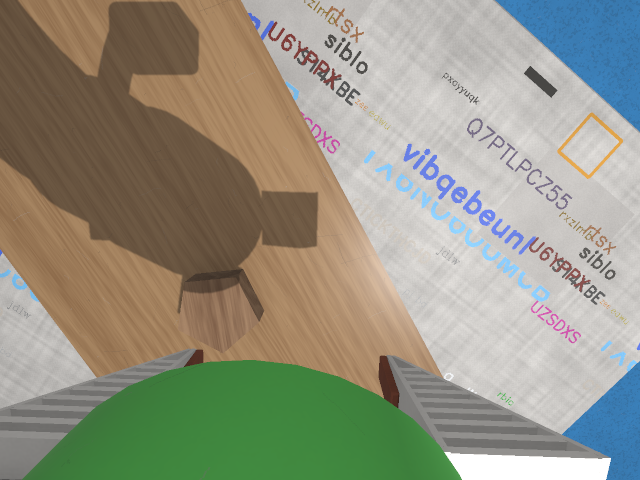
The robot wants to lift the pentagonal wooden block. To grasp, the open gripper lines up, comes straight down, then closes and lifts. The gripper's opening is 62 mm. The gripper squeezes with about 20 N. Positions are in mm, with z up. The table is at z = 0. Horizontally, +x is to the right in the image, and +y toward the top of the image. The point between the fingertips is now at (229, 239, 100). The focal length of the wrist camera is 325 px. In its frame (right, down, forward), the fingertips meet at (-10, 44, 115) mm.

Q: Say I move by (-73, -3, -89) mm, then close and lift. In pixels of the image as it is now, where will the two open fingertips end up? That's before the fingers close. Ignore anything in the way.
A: (141, 284) and (239, 287)

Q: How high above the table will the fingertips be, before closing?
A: 10 mm

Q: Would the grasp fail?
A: Yes
